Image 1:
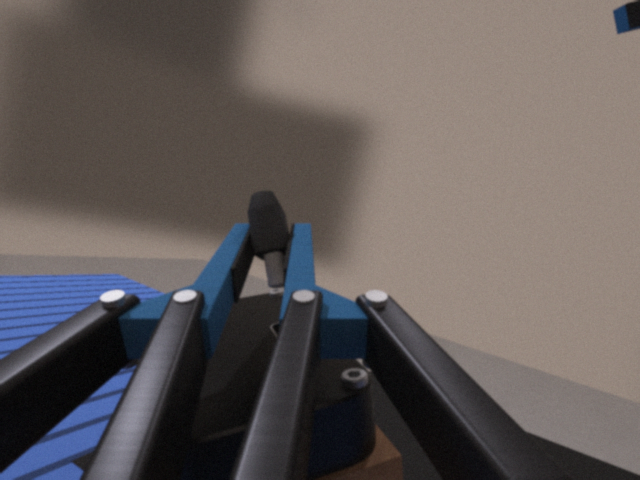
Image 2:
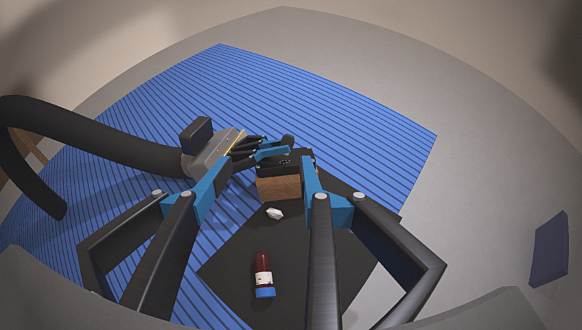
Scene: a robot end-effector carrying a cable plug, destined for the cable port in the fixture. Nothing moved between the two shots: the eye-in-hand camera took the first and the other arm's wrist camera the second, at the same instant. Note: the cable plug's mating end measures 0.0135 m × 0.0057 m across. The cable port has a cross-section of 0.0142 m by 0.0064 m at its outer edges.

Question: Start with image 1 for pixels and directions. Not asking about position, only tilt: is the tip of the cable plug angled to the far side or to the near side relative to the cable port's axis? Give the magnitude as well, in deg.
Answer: 19.9° to the near side

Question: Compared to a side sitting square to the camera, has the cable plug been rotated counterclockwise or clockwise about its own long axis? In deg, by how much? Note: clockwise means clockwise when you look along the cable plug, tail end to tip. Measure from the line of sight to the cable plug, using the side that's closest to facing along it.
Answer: 8.3° clockwise

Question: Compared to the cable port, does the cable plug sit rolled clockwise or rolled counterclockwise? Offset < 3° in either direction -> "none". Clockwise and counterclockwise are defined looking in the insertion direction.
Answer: clockwise

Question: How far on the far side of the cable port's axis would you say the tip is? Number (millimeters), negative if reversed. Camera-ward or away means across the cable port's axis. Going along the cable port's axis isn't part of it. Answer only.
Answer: 0

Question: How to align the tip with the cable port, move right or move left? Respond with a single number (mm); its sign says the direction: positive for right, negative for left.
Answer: 0

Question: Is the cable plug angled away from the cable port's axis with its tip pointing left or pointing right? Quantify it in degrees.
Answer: 4.0° right

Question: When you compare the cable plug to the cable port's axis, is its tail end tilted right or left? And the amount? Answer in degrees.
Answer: 4.0° left
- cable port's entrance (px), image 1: [284, 329]
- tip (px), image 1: [280, 286]
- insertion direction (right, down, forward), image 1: [0.09, 0.98, 0.15]
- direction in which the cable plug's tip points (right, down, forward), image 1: [0.19, 0.96, -0.18]
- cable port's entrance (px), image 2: [284, 161]
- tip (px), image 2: [284, 153]
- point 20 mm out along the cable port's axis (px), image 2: [283, 150]
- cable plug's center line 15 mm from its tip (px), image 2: [286, 144]
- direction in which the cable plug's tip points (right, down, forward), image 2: [-0.28, 0.81, 0.51]
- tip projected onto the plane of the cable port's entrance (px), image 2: [284, 161]
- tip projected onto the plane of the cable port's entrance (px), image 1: [284, 329]

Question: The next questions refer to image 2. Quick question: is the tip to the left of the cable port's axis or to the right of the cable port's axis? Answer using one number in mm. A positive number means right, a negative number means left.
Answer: 0
